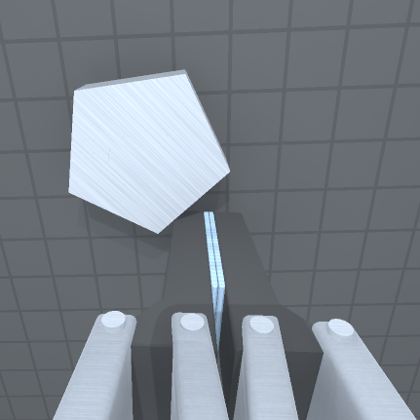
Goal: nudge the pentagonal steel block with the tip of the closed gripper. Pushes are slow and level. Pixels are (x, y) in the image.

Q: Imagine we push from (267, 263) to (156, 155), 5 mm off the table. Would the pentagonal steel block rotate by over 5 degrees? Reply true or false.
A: false
